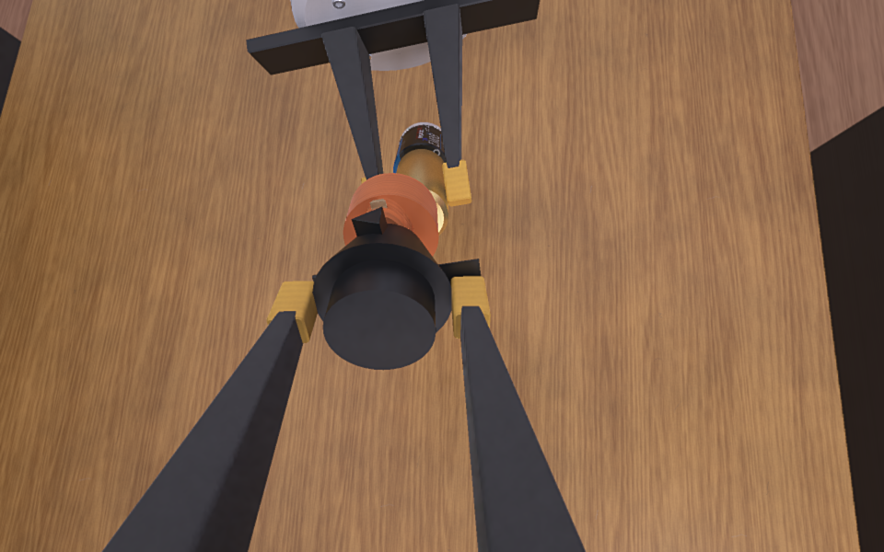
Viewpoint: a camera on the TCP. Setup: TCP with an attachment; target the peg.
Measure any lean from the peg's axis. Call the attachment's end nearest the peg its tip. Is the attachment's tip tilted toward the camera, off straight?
Yes.

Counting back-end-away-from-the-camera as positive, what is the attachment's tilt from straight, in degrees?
2 degrees

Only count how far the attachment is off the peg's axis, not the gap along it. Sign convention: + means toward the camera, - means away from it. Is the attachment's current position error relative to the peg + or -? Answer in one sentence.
The error is +.

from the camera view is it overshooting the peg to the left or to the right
to the left

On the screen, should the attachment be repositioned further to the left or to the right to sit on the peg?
It should be repositioned further to the right.

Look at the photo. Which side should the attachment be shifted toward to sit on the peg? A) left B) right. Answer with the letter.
B

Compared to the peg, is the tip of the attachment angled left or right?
Left.

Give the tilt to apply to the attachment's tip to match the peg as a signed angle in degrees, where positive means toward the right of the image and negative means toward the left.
+2°
